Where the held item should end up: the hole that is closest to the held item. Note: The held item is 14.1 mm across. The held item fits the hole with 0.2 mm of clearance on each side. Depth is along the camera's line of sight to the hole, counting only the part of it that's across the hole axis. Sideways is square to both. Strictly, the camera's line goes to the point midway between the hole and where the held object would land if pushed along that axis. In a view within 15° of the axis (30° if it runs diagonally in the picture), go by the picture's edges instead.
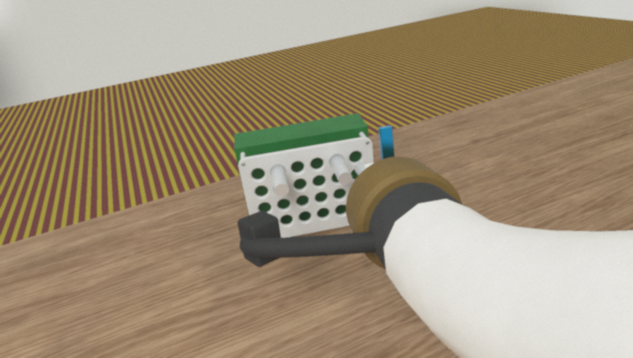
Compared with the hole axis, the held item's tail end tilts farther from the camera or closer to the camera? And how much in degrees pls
Can't tell exactly from this view: probably between 18° closer and 17° farther. A closer look or another angle would help.
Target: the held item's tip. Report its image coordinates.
[361, 168]
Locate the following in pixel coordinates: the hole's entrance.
[355, 157]
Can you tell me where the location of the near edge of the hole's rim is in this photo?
[353, 152]
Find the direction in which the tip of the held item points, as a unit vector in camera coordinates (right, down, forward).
[-0.14, -0.29, 0.95]
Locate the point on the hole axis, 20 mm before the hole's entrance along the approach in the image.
[360, 165]
